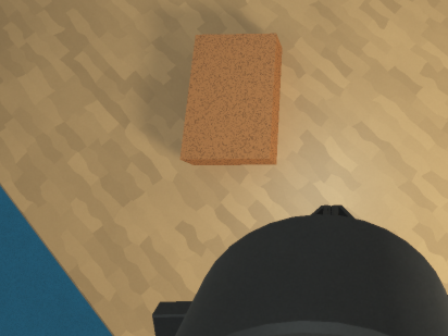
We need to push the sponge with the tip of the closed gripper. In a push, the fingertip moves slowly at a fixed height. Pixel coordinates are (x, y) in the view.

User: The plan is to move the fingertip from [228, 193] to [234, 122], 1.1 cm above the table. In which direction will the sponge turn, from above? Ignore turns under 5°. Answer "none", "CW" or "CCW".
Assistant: none
